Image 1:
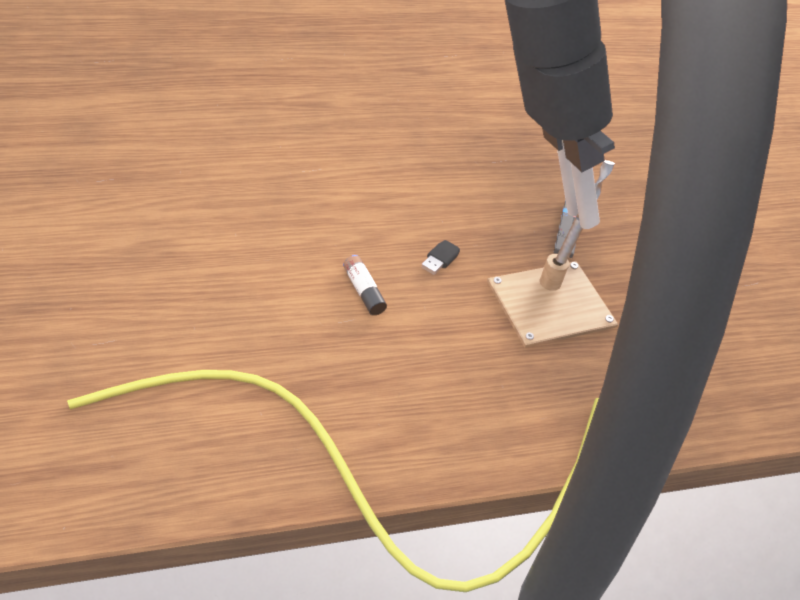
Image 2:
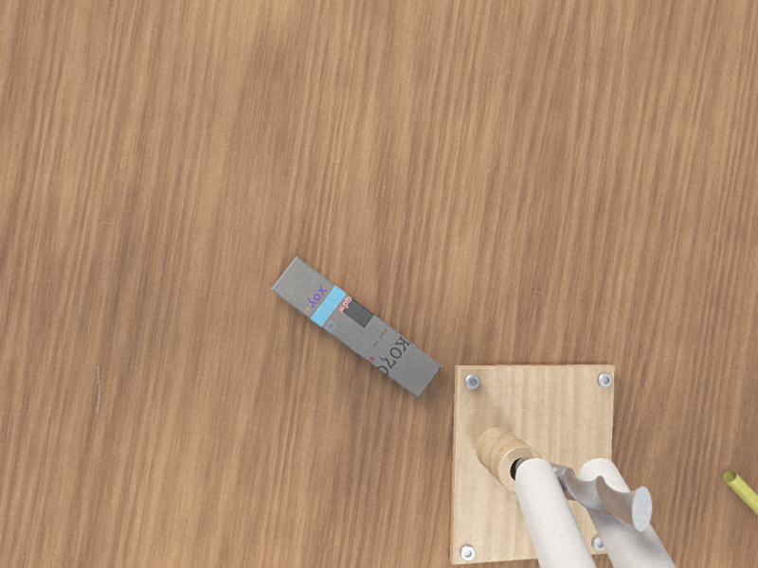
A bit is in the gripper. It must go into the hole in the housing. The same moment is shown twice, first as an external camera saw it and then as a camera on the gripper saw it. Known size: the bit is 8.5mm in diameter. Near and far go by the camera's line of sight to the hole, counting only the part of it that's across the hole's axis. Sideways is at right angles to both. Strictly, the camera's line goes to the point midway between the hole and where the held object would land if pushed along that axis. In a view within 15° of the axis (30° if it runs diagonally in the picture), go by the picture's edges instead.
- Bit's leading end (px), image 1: (560, 261)
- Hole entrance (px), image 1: (558, 261)
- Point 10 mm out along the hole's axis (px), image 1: (561, 252)
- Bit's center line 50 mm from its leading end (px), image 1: (588, 204)
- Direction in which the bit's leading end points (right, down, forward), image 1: [-0.31, 0.80, 0.51]
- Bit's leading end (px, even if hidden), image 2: (527, 469)
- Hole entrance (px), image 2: (521, 470)
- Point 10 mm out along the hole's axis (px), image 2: (535, 481)
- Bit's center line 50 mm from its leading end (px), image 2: (579, 487)
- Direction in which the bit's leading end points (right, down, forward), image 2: [0.00, 0.25, 0.97]
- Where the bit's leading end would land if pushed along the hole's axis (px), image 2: (525, 467)
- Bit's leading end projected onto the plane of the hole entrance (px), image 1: (560, 262)
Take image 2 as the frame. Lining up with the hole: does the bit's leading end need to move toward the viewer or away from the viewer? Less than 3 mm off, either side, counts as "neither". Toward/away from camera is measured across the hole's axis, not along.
neither
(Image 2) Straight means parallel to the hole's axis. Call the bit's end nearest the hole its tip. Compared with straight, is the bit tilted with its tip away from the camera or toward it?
It's tilted with its tip away from the camera.
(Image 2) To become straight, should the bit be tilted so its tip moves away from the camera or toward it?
It should be tilted so its tip moves toward the camera.
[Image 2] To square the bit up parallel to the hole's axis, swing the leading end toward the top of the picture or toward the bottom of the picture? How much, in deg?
Up, 5.7°
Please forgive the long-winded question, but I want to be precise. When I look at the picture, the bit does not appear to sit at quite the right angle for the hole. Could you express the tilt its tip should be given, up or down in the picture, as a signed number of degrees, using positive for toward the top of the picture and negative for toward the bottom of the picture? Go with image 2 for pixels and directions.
+5.7°
